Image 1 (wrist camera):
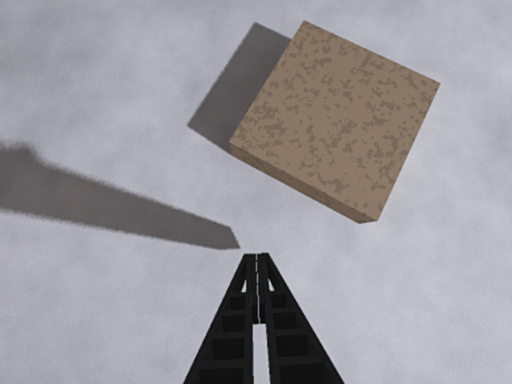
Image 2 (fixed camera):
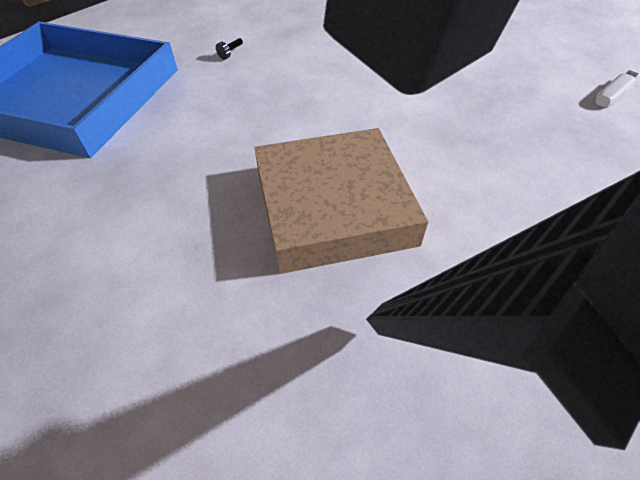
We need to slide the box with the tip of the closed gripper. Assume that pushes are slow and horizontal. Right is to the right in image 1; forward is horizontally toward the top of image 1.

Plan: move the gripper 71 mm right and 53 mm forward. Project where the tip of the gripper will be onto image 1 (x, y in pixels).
(387, 160)

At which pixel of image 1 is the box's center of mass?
(331, 121)

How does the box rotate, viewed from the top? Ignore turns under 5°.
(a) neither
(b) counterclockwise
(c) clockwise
b

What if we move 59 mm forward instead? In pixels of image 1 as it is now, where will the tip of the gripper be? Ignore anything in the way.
(256, 149)

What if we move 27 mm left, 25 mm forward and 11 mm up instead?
(199, 209)

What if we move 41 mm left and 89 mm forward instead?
(184, 97)

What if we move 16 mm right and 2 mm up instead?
(289, 261)
